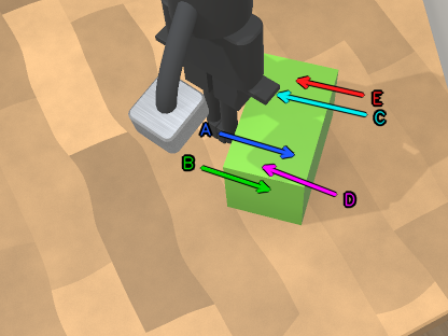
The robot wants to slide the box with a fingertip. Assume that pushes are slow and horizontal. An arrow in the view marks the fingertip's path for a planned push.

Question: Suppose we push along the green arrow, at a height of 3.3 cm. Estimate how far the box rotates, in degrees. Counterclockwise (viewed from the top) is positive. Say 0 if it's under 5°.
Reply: 32
